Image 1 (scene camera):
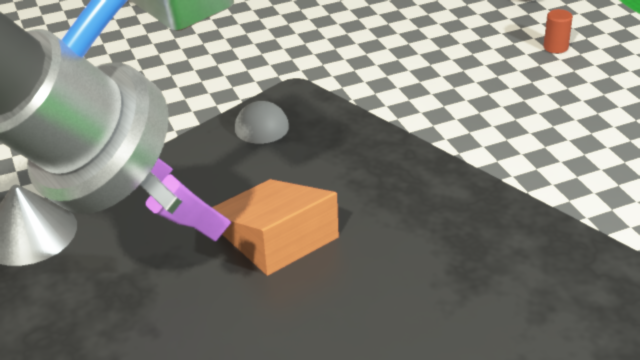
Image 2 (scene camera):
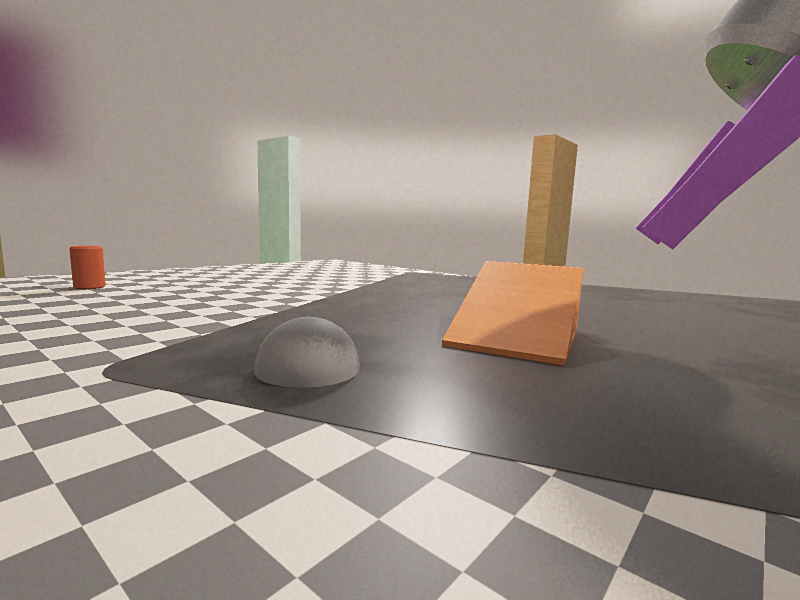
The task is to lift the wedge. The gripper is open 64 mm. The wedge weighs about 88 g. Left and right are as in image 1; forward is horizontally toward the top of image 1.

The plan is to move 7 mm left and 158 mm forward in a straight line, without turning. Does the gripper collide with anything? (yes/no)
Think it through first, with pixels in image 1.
Path of the gripper's tip: [191, 202] to [204, 70]
Height above the table: 58 mm to 58 mm
Nothing is in the way.
Answer: no
